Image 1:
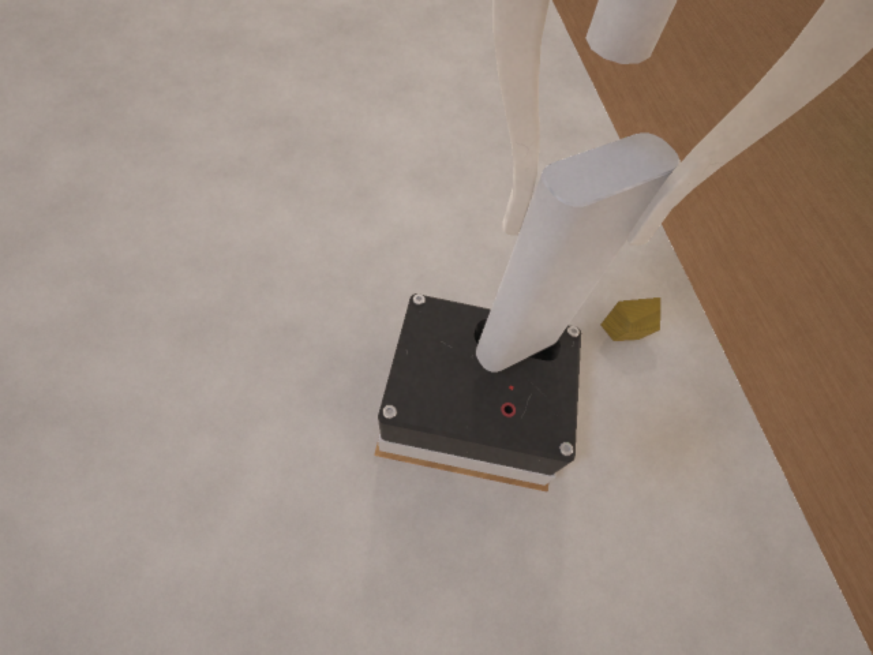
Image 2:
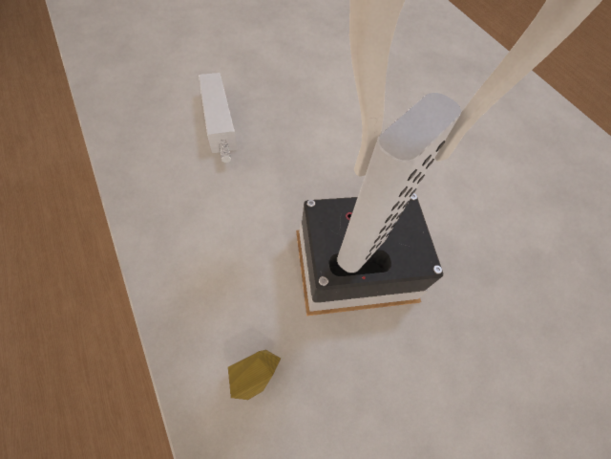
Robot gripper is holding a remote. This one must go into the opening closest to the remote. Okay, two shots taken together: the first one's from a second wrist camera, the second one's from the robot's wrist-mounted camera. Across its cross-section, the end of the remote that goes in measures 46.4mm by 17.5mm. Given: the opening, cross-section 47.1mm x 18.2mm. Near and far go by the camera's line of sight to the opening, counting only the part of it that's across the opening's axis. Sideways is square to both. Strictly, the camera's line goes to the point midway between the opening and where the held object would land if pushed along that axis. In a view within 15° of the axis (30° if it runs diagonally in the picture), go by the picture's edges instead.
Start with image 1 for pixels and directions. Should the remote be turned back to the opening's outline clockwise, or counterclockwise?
clockwise
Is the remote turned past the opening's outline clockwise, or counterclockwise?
counterclockwise
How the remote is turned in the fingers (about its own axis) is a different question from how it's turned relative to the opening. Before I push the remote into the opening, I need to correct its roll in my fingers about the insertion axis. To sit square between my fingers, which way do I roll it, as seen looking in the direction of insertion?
Clockwise
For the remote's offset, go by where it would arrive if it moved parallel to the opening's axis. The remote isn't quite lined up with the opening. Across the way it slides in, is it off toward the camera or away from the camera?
toward
